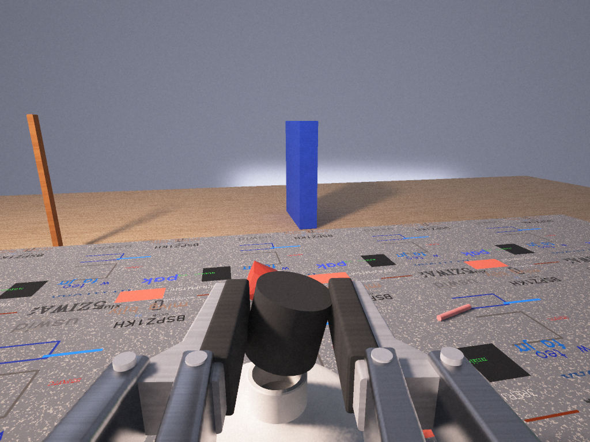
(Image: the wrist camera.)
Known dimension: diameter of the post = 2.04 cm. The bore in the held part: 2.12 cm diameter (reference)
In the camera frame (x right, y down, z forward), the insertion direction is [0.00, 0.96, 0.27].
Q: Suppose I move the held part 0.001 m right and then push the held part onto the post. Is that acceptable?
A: No. That move goes the wrong way. Tilt the held part's top 13° left, pivoting on its bottom. Shift the held part 0.001 m left. Then push it straight on.

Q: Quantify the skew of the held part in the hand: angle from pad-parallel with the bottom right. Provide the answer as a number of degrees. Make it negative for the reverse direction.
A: -13
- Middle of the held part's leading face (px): [280, 349]
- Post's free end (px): [277, 371]
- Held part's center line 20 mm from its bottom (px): [293, 296]
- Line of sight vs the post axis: 51°
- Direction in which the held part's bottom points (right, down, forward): [-0.22, 0.94, 0.28]
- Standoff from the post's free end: 0.008 m
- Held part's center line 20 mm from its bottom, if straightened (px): [279, 294]
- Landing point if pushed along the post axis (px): [280, 371]
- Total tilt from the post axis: 13°
